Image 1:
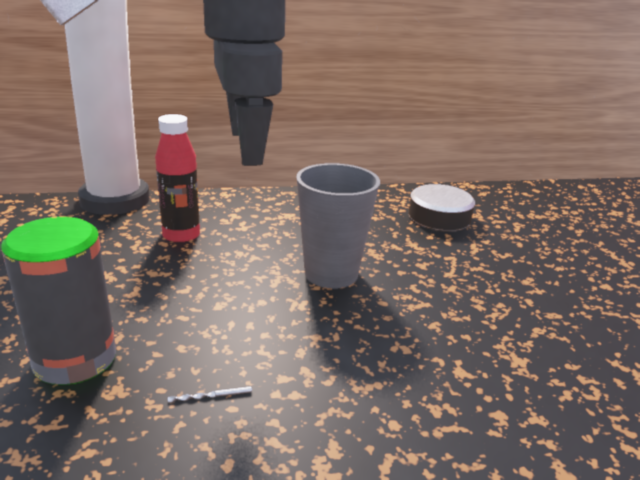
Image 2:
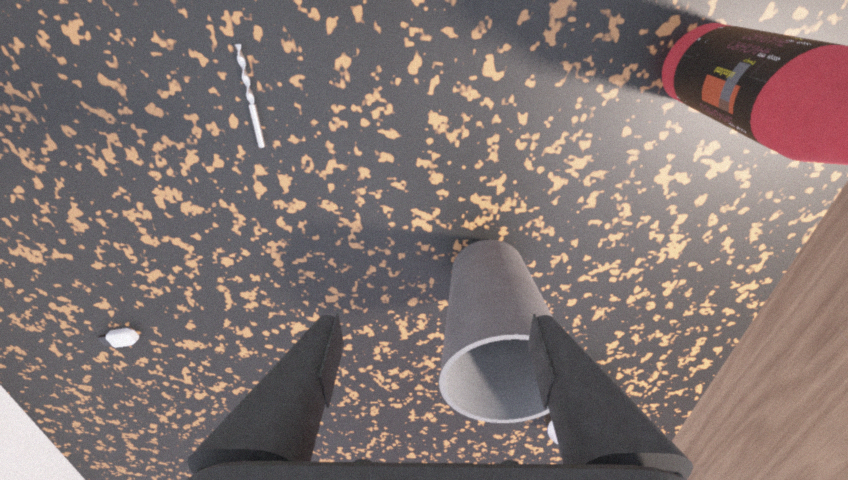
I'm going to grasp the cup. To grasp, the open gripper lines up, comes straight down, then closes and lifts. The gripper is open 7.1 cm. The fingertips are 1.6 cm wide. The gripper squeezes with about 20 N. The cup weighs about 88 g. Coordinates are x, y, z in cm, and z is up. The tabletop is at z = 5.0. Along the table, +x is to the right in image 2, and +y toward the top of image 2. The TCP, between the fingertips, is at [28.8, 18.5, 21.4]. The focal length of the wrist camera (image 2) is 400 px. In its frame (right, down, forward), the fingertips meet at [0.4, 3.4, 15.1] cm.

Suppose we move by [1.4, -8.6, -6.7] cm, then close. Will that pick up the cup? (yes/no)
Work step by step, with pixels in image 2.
Open fingertips: [398, 346] and [510, 346]
Their height above the table: 9.7 cm
Way in: clear.
The fingers overlap it by 1.7 cm from their tips.
Width at the pads: 1.0 cm
Once gripped, the pads press on it about 10° from head-on.
Weight: about 88 g
Center of mass: [495, 314], 4.0 cm horizontally from the middle of where it's gripped
The pads can hold that.
Answer: yes

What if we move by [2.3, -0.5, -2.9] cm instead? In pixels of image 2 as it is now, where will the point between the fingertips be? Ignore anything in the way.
[487, 289]

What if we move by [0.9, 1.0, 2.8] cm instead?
[466, 375]

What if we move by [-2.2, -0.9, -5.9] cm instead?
[391, 255]

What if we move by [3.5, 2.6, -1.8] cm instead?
[530, 246]

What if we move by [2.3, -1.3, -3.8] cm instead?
[482, 289]

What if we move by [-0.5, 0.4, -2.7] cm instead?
[424, 275]

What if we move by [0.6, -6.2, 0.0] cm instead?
[446, 424]

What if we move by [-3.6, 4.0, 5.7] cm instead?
[262, 395]
